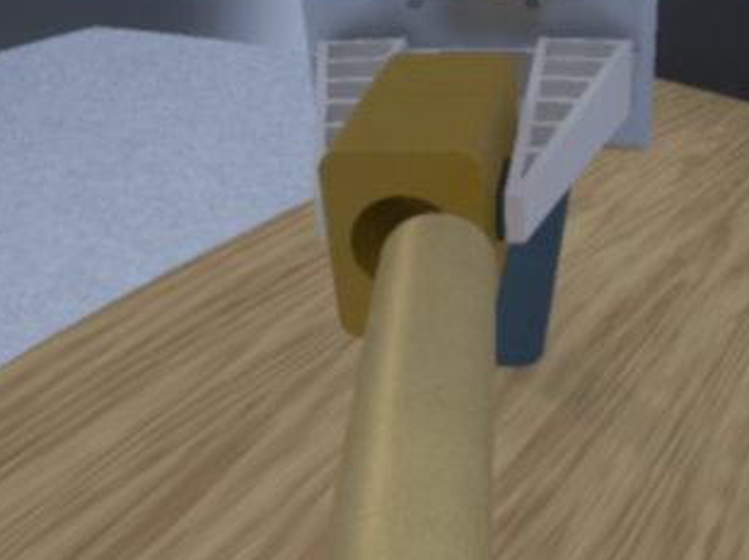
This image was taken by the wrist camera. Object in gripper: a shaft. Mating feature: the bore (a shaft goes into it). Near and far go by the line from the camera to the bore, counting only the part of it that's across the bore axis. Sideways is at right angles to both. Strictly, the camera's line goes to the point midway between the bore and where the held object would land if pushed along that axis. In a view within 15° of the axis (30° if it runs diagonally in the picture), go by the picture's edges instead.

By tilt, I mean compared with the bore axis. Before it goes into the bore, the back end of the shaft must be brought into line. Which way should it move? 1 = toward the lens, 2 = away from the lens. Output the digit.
2
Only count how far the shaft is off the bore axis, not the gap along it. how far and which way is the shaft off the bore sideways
7.5 mm right
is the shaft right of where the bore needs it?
yes
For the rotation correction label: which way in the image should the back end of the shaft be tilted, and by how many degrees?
Left, 6°
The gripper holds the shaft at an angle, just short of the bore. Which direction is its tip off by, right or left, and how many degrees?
Left, 6 degrees
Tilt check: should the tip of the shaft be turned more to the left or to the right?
right
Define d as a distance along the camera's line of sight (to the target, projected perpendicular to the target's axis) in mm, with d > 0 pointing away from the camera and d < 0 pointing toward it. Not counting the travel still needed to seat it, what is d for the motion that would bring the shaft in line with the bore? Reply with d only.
9.2
